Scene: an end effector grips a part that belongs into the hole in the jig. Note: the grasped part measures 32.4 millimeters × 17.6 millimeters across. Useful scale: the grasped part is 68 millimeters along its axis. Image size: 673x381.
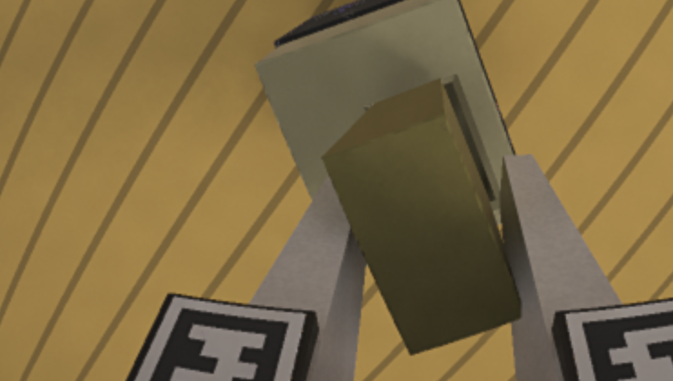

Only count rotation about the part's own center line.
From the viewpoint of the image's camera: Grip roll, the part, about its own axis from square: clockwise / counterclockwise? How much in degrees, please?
21° counterclockwise
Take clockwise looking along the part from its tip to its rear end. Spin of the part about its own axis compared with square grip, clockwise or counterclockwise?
Clockwise
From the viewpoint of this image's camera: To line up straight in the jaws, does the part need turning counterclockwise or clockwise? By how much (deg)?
21° clockwise
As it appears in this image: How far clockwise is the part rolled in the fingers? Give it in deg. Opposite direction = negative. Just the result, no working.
-21
